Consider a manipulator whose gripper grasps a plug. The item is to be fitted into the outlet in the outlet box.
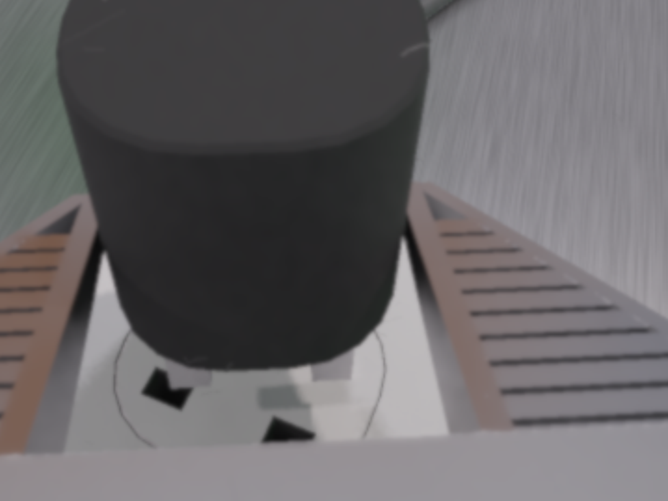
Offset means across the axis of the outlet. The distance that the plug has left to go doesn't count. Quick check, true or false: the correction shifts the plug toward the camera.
True
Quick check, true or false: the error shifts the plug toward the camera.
False
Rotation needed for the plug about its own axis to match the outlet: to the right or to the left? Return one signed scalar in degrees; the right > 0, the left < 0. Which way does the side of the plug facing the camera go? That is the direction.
-26
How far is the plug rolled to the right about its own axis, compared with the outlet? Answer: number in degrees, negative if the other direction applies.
26
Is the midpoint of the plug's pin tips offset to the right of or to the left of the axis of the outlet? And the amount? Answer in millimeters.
1 mm right
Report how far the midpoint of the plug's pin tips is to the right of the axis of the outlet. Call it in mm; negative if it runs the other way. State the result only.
1
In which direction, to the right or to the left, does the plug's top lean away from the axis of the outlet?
left
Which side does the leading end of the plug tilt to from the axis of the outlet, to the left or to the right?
right
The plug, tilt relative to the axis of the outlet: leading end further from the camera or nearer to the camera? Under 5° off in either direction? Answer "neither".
neither
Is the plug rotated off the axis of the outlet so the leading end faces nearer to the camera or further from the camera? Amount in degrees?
1° nearer
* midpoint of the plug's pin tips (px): (260, 321)
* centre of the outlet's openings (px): (251, 365)
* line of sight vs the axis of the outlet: 27°
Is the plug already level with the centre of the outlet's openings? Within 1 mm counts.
no
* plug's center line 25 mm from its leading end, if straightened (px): (262, 234)
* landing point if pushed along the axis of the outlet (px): (259, 351)
